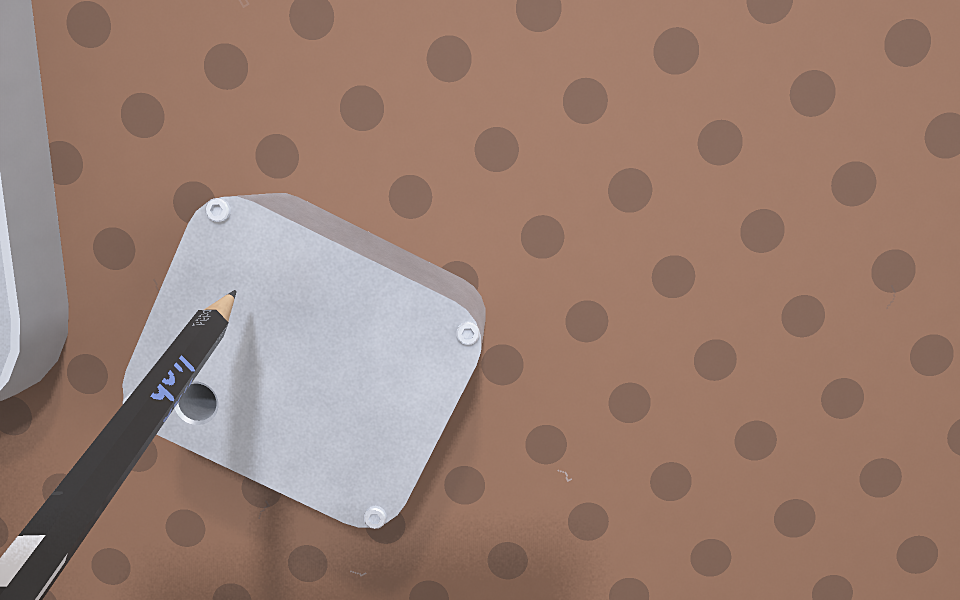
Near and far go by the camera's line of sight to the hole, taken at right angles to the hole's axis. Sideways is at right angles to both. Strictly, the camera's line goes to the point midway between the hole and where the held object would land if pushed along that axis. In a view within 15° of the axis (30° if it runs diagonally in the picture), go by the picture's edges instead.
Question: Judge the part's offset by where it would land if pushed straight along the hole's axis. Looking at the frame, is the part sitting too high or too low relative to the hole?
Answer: Too high
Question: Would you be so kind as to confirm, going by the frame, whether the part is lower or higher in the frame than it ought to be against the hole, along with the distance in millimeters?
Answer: Higher, 18.1 mm
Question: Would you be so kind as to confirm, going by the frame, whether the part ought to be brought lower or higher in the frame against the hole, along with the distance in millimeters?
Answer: Lower, 18.1 mm
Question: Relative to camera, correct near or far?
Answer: Far
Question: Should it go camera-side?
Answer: No.
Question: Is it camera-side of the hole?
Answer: Yes.
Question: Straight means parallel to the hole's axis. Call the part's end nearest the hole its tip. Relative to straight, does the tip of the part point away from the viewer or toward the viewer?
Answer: toward
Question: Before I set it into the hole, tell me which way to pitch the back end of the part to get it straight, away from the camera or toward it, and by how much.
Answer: Toward the camera by 10°
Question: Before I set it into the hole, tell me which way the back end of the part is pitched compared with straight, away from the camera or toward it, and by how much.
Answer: Away from the camera by 10°
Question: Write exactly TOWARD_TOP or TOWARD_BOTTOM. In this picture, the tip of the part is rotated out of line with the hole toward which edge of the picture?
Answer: TOWARD_TOP
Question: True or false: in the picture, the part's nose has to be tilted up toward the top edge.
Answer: False
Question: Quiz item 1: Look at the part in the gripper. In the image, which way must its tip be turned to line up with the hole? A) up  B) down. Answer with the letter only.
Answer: B
